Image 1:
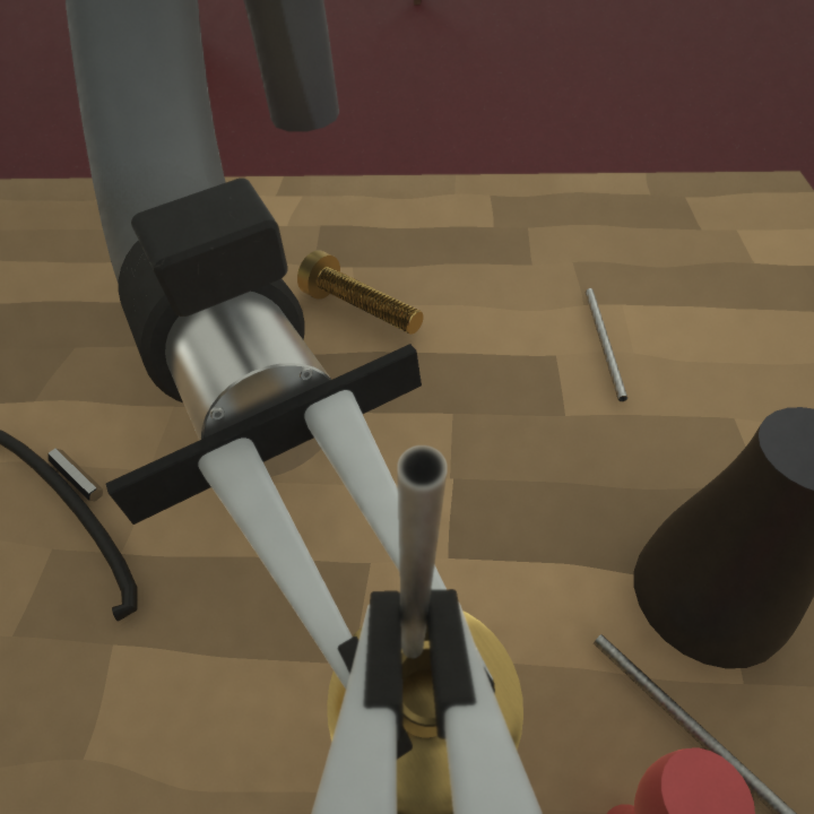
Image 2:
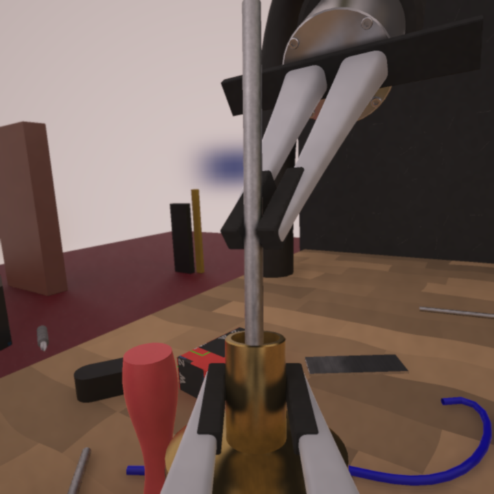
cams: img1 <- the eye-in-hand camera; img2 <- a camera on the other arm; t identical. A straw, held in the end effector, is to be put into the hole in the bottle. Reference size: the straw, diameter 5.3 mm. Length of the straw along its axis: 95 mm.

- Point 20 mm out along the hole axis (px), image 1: (432, 667)
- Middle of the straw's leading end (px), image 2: (254, 342)
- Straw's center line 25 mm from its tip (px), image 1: (413, 621)
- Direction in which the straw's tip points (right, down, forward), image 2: [0.01, 1.00, 0.02]
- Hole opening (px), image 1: (429, 682)
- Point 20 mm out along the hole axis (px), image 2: (254, 272)
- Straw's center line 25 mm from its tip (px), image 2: (253, 255)
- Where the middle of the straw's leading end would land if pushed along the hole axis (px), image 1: (412, 647)
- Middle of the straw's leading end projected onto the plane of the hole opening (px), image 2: (254, 345)
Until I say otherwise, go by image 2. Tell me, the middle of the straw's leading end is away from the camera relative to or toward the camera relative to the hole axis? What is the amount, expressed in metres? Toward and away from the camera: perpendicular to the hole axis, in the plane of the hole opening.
0.009 m toward
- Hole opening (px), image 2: (255, 337)
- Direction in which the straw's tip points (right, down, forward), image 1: [0.00, 0.54, 0.84]
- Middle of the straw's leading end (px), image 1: (412, 646)
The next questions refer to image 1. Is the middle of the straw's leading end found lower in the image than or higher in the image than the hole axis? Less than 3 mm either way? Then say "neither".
Higher
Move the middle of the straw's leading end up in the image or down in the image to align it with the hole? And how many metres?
0.008 m down
